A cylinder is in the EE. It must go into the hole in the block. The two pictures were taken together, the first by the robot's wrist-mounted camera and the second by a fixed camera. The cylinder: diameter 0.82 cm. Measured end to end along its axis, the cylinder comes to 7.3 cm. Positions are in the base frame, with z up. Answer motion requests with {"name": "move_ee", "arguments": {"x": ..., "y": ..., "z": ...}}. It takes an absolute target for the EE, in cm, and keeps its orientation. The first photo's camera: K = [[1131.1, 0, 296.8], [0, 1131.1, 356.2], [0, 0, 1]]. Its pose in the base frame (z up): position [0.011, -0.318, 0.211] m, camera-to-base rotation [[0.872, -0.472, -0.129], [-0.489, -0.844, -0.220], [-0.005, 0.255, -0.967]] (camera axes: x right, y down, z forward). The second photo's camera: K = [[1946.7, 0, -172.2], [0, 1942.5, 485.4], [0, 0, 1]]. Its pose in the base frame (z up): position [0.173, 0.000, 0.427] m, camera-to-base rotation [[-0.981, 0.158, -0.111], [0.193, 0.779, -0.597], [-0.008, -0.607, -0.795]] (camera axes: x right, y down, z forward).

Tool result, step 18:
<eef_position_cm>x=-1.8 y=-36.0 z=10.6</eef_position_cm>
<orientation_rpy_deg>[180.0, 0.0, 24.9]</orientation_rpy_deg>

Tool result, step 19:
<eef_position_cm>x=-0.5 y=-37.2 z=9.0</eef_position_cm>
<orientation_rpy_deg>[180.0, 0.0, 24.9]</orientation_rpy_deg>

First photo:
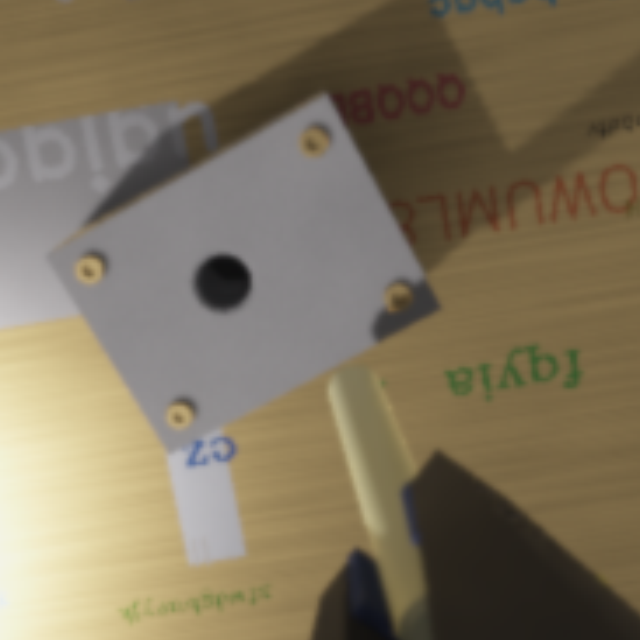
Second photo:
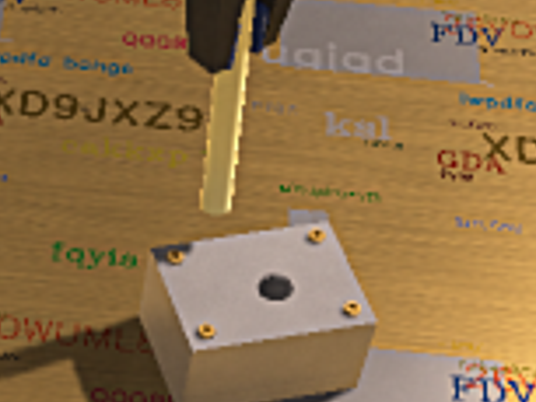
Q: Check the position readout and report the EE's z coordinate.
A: 9.0

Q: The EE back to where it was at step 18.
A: {"name": "move_ee", "arguments": {"x": -1.8, "y": -36.0, "z": 10.6}}

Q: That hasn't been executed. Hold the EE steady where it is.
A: {"name": "move_ee", "arguments": {"x": -0.5, "y": -37.2, "z": 9.0}}
